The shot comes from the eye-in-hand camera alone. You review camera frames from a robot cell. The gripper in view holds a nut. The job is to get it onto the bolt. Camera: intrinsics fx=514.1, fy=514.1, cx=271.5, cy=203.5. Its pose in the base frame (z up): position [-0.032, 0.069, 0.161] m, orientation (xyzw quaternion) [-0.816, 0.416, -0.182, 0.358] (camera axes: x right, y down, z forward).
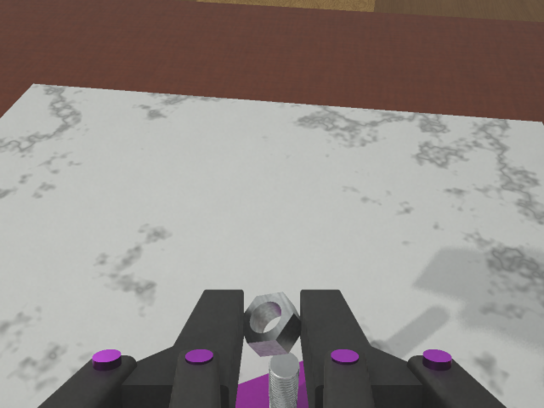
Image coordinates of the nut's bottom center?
(278, 331)
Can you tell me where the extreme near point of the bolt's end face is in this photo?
(284, 378)
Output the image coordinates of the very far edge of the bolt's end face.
(284, 350)
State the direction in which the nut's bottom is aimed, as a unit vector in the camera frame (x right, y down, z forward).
[0.45, 0.65, 0.61]
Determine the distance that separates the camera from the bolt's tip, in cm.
13.7 cm
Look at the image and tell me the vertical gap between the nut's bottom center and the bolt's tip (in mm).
11.5
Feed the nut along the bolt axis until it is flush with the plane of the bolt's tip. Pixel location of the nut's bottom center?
(277, 357)
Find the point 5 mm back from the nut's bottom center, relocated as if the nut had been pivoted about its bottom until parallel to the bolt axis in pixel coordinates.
(278, 319)
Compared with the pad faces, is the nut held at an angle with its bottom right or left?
Right
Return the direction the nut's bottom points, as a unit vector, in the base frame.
[0.27, -0.37, -0.89]
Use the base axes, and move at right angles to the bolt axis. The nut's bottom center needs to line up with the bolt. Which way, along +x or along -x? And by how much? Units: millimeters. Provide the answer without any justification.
0.7 mm -x
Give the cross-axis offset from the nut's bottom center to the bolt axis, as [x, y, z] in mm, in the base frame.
[-0.7, -2.5, 0.0]
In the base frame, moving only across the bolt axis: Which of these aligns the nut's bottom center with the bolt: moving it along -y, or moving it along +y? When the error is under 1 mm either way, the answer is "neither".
-y
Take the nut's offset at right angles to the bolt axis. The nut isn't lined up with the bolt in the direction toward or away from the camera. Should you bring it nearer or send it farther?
Nearer
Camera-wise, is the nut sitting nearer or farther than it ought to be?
farther
